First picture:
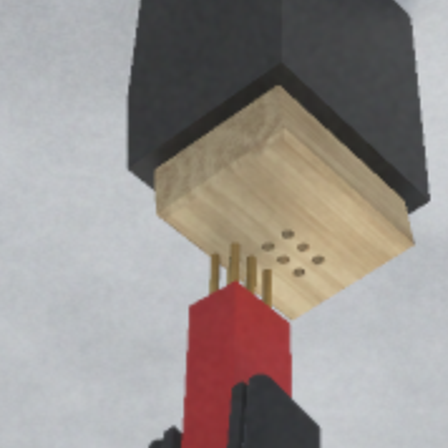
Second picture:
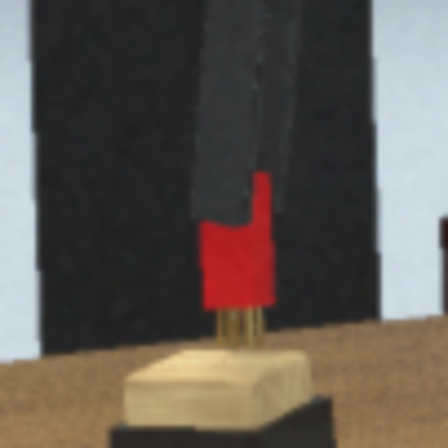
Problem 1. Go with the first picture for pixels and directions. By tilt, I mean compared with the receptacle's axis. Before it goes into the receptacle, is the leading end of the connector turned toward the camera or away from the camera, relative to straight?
toward
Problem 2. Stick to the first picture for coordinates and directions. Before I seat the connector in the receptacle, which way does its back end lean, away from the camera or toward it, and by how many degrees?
Away from the camera, by 3 degrees.
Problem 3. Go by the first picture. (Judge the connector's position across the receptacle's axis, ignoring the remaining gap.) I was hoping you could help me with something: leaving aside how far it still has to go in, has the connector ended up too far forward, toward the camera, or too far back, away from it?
forward
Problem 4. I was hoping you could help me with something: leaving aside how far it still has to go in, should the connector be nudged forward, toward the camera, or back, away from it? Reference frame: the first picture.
back
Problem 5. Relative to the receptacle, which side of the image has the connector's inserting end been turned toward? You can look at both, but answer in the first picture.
Right
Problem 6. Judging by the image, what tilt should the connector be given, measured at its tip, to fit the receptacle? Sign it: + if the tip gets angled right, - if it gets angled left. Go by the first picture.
-5°
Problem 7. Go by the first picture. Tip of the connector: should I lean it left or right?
Left.
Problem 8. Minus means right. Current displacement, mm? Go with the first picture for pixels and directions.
7 mm
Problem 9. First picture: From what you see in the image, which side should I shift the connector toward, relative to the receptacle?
The right
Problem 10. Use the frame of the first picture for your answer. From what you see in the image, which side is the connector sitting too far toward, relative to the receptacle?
The left
